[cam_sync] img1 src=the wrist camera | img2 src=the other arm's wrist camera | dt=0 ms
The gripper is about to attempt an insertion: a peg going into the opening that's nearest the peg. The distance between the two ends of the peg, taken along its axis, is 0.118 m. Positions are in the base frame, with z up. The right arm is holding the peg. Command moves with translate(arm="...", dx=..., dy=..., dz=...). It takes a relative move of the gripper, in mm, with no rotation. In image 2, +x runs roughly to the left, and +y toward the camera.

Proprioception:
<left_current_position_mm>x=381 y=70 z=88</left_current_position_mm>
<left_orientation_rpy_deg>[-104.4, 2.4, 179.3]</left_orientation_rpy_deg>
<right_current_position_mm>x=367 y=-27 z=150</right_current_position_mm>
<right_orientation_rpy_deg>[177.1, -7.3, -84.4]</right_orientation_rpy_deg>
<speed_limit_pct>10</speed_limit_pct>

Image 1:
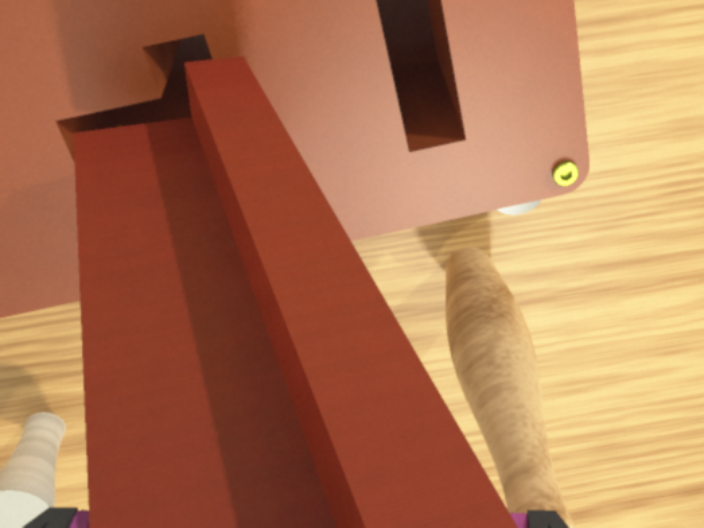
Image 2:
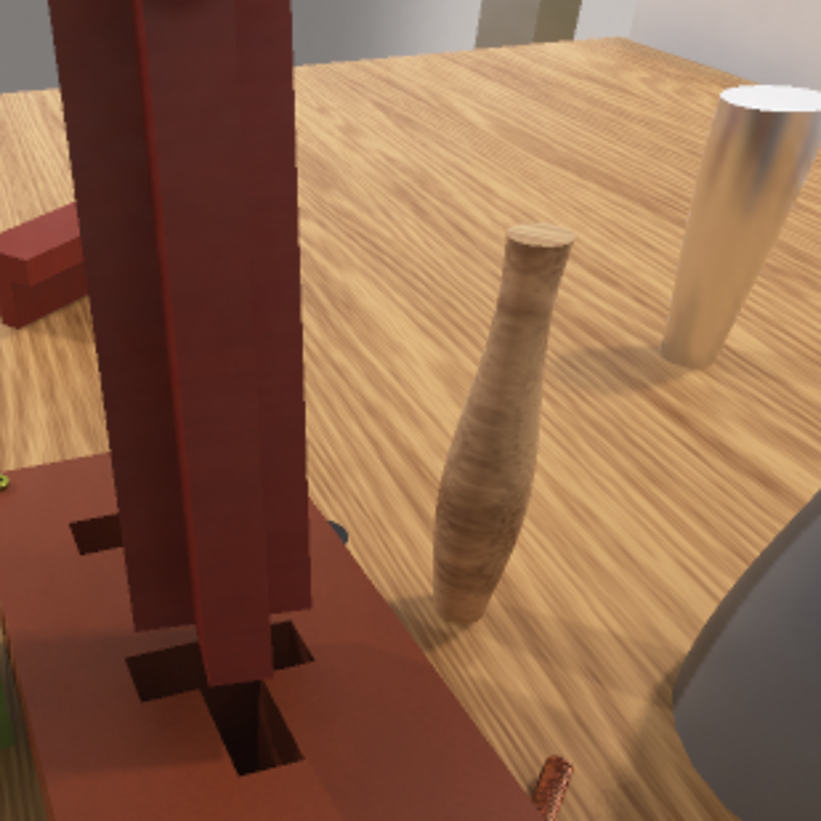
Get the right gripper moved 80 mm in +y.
translate(arm="right", dx=0, dy=80, dz=0)
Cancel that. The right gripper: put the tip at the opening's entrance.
translate(arm="right", dx=-2, dy=5, dz=-10)
